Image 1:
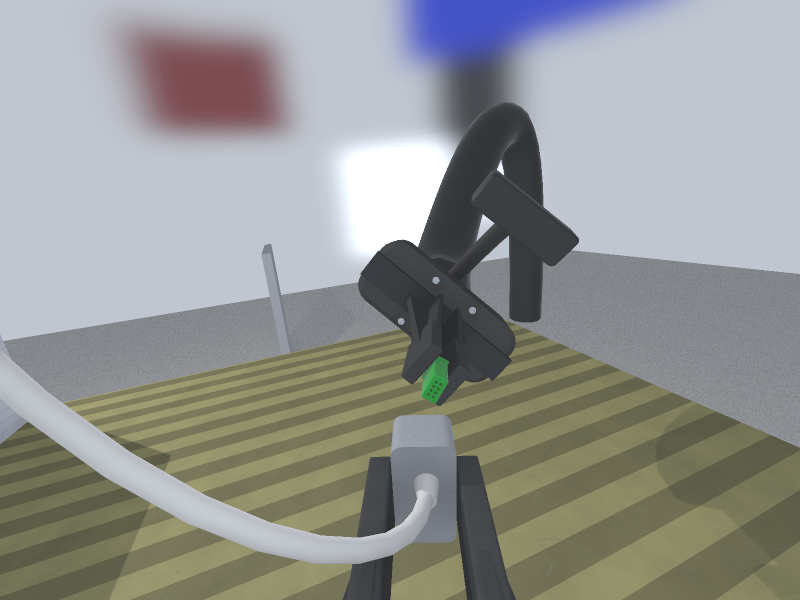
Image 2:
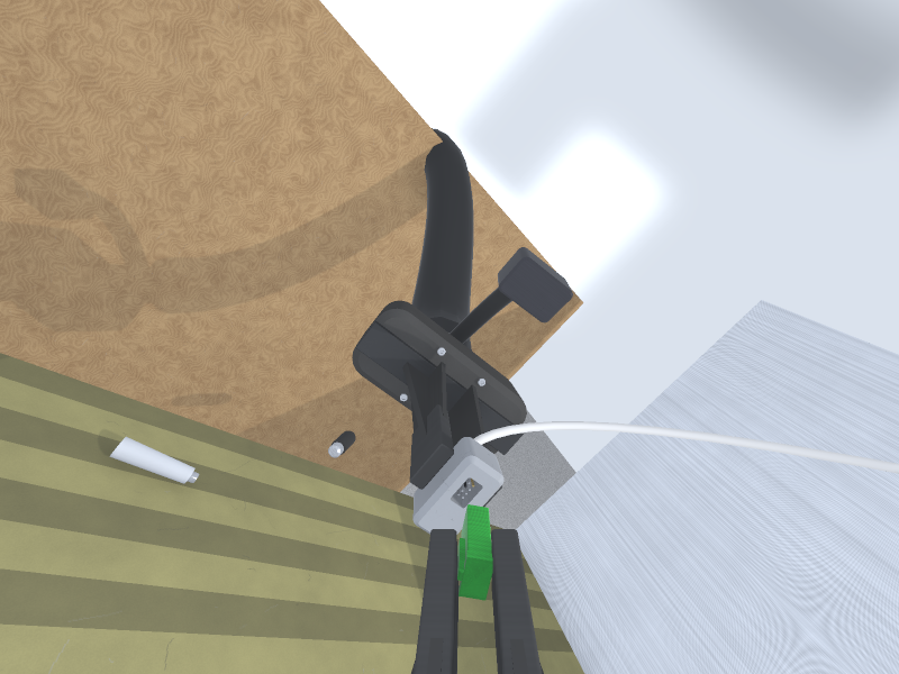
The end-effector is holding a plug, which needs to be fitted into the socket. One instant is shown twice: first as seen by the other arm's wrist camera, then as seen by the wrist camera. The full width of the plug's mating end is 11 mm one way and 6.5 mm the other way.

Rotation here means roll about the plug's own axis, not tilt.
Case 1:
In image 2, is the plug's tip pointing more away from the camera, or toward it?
Away
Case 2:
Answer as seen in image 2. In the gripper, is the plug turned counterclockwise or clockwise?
Clockwise
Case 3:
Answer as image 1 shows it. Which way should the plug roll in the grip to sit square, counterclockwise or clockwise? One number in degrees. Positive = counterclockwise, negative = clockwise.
-11.6
